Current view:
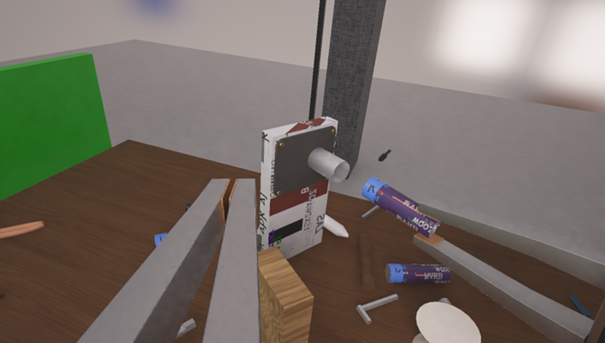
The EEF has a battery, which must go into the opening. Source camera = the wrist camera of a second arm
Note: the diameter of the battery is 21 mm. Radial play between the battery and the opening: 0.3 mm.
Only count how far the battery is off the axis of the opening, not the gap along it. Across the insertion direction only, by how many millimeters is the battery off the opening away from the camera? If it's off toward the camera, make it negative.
+3.1 mm

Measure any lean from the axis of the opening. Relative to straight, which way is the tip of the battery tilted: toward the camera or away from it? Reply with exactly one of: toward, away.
toward

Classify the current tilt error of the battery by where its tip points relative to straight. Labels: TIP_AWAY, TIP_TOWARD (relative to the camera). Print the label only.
TIP_TOWARD

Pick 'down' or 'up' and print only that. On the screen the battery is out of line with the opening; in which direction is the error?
up

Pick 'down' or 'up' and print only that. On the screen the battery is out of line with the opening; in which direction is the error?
up
